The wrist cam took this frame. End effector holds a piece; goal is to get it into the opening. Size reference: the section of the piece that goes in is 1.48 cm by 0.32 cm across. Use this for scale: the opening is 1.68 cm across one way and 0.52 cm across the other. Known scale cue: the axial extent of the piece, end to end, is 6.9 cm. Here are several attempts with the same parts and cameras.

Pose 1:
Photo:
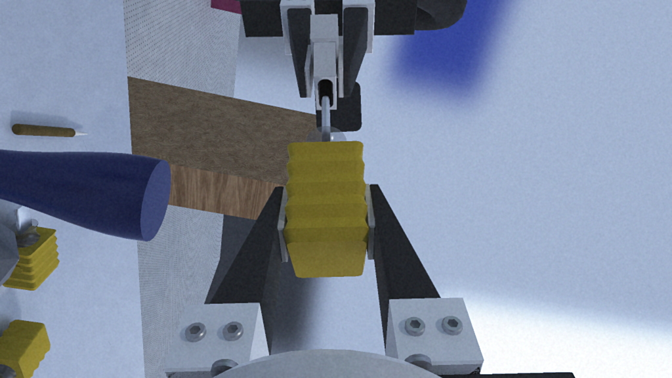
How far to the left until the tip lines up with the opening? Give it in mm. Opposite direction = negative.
0

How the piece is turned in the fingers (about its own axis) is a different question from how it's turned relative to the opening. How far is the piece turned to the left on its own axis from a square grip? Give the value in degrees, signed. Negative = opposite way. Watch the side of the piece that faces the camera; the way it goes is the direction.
0

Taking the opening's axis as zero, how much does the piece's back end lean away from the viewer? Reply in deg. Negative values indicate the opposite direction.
0

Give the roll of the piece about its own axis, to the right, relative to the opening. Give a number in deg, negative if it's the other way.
0
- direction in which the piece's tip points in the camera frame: [-0.02, -0.87, 0.50]

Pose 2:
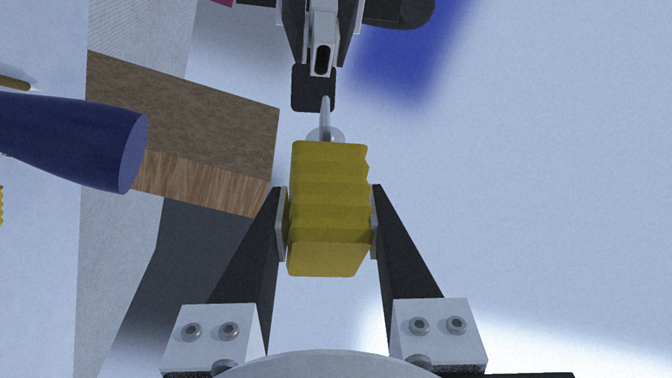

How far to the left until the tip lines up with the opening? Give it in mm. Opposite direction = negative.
1

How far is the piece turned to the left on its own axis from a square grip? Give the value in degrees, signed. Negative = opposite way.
-9

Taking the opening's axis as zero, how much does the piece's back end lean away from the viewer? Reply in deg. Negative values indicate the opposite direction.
0

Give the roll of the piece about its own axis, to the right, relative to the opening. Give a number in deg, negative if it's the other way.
0
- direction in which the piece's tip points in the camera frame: [-0.02, -0.87, 0.49]
